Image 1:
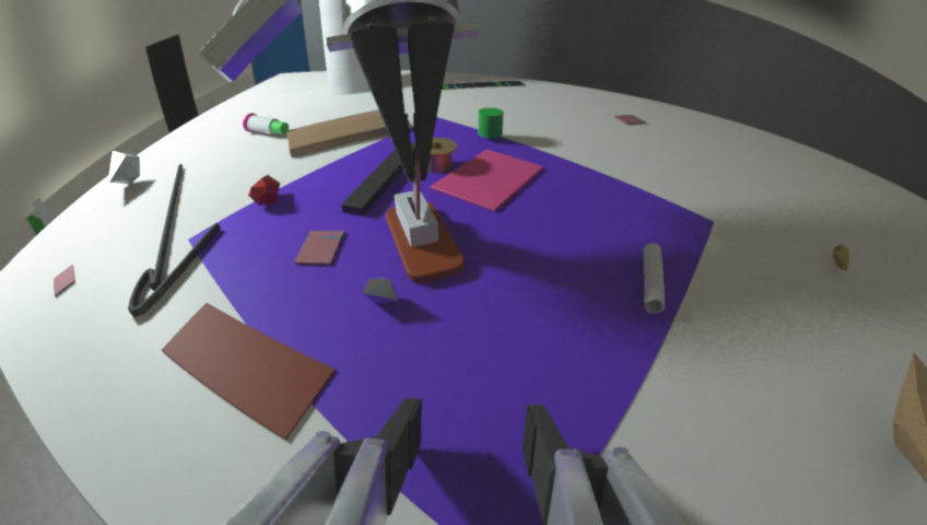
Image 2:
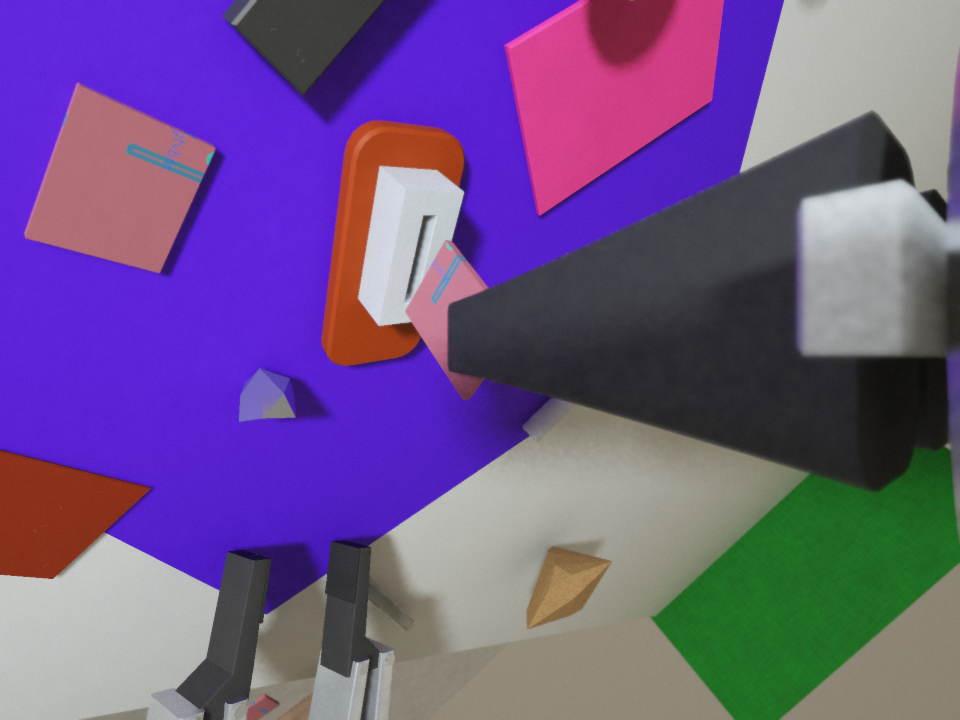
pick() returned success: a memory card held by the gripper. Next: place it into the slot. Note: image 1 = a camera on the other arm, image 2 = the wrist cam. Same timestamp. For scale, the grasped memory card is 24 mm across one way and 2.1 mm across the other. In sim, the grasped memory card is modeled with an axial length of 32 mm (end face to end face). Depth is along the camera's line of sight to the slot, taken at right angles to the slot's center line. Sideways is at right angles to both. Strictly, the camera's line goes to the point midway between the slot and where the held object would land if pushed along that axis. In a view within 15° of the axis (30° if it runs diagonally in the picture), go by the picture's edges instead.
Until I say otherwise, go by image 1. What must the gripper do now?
Tilt the memory card's back end 4° left and 9° away from the camera, pivoting on its leading end. Turn it 10° counterclockwise, as seen from its back end. Shift the memory card 1.2 mm left and 2.3 mm away from the camera. Then slide it straight in.
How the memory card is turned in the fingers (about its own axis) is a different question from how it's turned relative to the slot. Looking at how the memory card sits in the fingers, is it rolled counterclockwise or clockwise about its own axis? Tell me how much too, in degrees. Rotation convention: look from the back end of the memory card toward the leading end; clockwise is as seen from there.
0°
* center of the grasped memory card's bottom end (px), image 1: (416, 204)
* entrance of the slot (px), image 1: (414, 207)
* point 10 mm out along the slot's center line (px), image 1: (413, 193)
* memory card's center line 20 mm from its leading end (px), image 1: (416, 177)
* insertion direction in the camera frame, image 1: [0.00, 0.75, 0.66]
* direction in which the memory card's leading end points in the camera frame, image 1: [-0.08, 0.64, 0.76]
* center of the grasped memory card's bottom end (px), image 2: (426, 277)
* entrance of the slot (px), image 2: (419, 261)
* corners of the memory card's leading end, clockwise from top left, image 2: (444, 239), (451, 240), (410, 311), (404, 311)
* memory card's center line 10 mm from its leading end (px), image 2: (445, 303)
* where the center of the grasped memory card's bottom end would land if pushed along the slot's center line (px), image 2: (420, 270)
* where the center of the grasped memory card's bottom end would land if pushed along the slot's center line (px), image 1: (416, 209)
